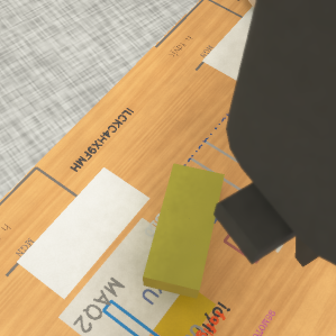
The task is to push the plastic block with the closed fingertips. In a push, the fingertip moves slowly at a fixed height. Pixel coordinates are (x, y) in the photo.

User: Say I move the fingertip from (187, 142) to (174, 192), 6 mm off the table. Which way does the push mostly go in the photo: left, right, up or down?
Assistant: down

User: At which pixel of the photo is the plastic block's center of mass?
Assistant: (184, 228)

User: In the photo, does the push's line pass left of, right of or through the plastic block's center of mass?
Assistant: Left of it

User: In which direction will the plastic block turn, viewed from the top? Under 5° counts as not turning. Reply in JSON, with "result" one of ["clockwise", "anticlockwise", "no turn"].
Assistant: {"result": "anticlockwise"}
